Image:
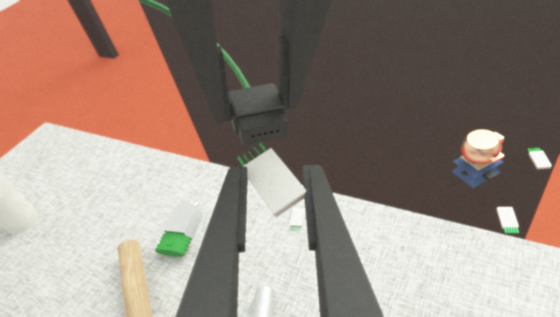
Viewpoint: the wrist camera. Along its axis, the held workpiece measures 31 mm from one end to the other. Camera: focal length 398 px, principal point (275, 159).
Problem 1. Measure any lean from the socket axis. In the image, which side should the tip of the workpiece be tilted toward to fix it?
Right
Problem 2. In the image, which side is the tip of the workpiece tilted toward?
Left
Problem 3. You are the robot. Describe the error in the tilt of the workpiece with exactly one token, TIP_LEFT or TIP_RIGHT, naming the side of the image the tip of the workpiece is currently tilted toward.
TIP_LEFT
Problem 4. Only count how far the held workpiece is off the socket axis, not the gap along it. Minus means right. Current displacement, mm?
8.2 mm
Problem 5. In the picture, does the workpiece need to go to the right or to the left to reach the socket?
It needs to go to the right.
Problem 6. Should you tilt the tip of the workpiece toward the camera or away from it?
away
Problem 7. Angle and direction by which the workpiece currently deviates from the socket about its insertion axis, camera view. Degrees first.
15° counterclockwise
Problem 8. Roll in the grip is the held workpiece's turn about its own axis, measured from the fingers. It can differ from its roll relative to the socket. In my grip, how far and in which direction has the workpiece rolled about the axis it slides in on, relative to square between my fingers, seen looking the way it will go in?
15° counterclockwise
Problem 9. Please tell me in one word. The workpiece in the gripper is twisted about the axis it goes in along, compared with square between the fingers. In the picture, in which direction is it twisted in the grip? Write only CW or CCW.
CCW
